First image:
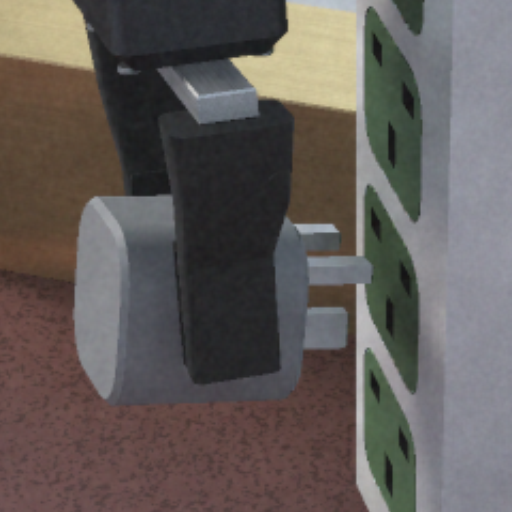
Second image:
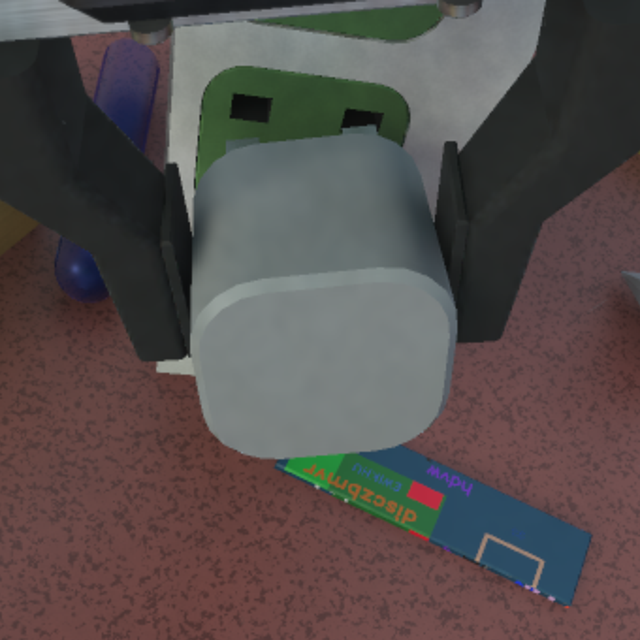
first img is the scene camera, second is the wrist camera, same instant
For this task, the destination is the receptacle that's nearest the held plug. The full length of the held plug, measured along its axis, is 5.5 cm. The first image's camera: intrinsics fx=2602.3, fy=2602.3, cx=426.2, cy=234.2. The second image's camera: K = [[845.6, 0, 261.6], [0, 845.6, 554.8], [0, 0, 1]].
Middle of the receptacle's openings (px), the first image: [390, 288]
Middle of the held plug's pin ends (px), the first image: [348, 294]
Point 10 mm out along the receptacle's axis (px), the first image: [345, 295]
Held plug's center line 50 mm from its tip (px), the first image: [122, 299]
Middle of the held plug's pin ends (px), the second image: [303, 187]
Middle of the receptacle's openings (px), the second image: [297, 157]
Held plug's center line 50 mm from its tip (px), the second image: [322, 357]
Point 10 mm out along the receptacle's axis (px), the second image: [298, 191]
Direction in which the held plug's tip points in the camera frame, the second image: [-0.04, -0.81, 0.58]
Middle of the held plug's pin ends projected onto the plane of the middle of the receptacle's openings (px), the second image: [301, 154]
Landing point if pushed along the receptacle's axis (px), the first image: [391, 287]
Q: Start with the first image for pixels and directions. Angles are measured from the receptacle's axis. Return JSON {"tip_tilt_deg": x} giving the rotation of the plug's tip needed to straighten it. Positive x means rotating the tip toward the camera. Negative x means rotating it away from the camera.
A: {"tip_tilt_deg": 6}
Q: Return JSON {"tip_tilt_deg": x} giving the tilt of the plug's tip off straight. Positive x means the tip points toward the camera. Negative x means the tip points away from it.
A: {"tip_tilt_deg": -6}
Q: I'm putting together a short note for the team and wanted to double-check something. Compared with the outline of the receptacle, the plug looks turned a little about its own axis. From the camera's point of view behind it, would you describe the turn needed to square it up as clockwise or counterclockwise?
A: Clockwise
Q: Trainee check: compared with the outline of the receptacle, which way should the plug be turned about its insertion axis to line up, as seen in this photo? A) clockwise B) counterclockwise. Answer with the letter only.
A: A
